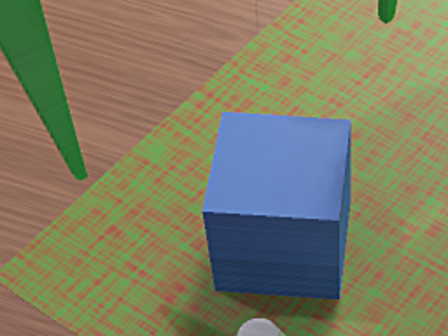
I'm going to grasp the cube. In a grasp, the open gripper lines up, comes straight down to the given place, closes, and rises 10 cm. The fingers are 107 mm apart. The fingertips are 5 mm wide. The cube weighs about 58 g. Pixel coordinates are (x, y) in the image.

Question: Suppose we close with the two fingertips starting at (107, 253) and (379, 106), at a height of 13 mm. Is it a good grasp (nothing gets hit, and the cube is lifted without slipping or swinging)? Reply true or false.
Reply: false
